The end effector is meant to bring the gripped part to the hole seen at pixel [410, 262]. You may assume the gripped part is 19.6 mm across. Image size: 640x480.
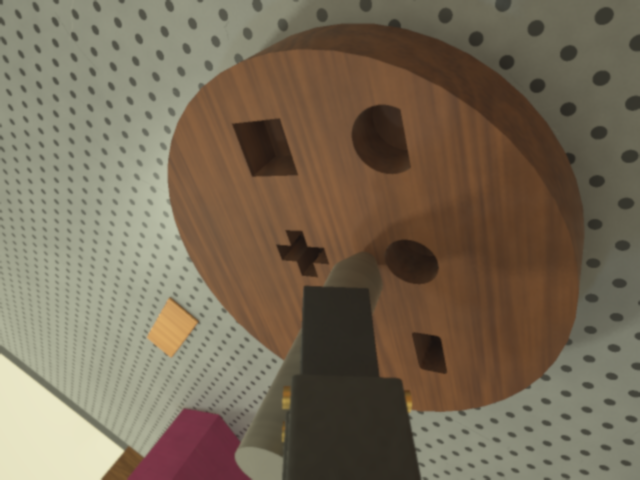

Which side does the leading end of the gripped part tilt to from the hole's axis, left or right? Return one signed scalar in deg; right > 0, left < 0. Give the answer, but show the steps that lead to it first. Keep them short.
Leading end at (365, 261)
50 mm back along its center line: (320, 361)
If it were straight, that would be at (302, 359)
The difference has a component of 16.6 px right
At about 3.31 px/mm, that's 16.6 / 3.31 = 5.0 mm
Its back end leans asin(5.0 / 50) = 6° that way, so its leading end points left
Final answer: -6
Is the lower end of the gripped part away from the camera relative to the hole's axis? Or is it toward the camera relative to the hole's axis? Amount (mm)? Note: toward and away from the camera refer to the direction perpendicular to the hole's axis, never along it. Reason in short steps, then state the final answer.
Leading end at (365, 261), hole at (410, 262)
Gap along the axis ≈ 2.5 mm
Pushed straight in, it lands at (367, 257)
Its miss has a component of 17.1 px away from the camera
Scale that way ≈ 1.91 px/mm
Offset = 17.1 / 1.91 = 9.0 mm
Final answer: 9.0 mm away
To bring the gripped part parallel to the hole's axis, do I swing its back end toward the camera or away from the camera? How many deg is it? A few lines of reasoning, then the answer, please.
Leading end at (365, 261)
50 mm back along its center line: (320, 361)
If it were straight, that would be at (302, 359)
The difference has a component of 6.7 px toward the camera
At about 1.73 px/mm, that's 6.7 / 1.73 = 3.9 mm
Its back end leans asin(3.9 / 50) = 4° that way, so its leading end points away from the camera
Final answer: 4 degrees away
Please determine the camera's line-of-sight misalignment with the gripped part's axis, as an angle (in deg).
41
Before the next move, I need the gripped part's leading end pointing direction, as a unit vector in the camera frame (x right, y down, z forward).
[0.34, -0.57, 0.75]
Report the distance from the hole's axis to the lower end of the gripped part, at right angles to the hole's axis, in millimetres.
17.4
